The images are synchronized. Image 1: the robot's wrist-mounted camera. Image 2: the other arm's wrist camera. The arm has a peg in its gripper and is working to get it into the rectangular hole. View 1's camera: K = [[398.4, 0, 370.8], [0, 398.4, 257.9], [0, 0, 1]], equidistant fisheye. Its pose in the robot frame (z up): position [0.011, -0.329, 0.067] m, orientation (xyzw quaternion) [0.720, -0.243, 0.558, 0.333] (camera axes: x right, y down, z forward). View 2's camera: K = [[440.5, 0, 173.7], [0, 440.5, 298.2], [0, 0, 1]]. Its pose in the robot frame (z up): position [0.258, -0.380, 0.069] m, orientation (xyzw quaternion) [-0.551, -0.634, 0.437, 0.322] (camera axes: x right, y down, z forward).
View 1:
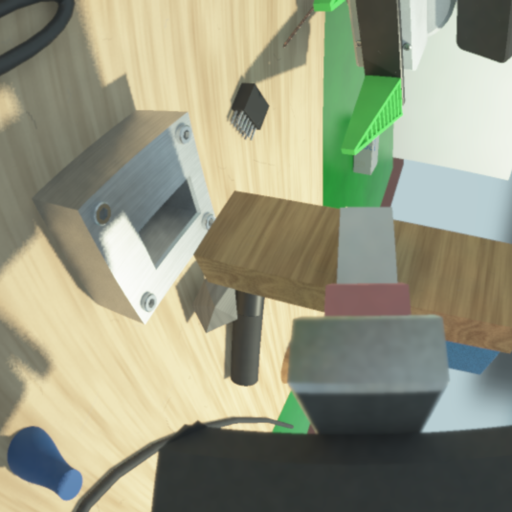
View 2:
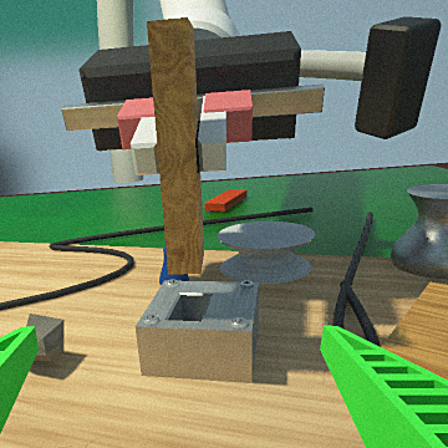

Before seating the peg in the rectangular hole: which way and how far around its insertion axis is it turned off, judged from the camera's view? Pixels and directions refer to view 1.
counterclockwise 6°

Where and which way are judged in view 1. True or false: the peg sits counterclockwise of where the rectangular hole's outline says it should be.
True.

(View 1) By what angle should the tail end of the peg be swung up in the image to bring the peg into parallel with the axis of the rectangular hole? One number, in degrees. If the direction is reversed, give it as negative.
0

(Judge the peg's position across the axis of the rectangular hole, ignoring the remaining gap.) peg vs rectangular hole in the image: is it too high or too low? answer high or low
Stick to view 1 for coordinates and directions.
low

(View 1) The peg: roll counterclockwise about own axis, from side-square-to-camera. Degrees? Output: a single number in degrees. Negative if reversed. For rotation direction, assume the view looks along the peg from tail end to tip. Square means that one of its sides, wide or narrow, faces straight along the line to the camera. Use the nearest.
-35

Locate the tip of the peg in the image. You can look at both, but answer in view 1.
(220, 235)

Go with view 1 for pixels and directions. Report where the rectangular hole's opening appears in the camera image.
(172, 221)

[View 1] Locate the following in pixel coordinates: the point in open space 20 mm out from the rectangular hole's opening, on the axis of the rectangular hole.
(221, 232)

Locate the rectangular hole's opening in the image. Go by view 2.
(190, 305)

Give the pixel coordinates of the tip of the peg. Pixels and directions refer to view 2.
(187, 262)

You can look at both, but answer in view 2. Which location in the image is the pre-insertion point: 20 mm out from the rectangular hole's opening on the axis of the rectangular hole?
(187, 264)

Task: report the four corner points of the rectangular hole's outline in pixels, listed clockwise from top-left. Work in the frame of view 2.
(180, 293), (210, 293), (200, 320), (167, 319)

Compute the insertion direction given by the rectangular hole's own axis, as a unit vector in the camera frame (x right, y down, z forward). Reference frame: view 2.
[0.07, 0.91, 0.41]

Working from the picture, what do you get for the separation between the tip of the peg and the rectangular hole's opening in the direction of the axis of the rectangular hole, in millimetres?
20.3 mm

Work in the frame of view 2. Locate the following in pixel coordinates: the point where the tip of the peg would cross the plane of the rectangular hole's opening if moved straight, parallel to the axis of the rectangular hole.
(190, 304)

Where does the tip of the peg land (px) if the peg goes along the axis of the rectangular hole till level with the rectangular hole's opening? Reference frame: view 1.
(171, 223)

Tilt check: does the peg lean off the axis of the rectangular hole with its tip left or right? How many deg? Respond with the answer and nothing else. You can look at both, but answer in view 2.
0°
